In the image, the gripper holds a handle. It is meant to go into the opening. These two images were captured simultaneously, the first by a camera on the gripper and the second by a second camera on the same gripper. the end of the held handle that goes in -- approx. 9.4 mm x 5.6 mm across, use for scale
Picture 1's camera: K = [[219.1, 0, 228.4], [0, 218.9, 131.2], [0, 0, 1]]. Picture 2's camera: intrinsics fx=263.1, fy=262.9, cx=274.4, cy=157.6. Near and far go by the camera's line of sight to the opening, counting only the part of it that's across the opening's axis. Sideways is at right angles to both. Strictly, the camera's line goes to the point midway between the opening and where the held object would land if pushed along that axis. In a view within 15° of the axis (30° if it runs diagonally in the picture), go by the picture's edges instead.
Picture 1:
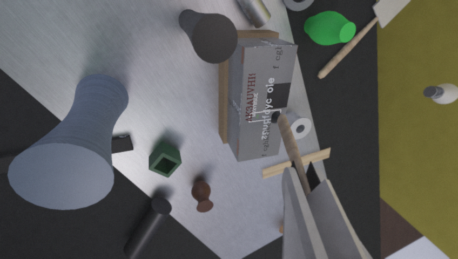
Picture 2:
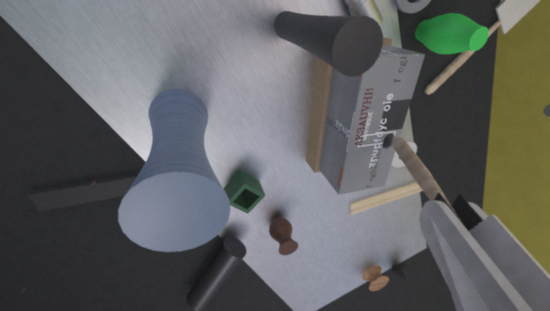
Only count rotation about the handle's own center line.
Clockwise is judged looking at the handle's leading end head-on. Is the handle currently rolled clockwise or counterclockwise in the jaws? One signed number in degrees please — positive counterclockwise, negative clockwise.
23
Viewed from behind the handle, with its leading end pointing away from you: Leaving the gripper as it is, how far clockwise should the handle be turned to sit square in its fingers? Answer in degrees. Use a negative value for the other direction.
-23
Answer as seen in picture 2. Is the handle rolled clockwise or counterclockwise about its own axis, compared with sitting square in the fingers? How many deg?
clockwise, 23°
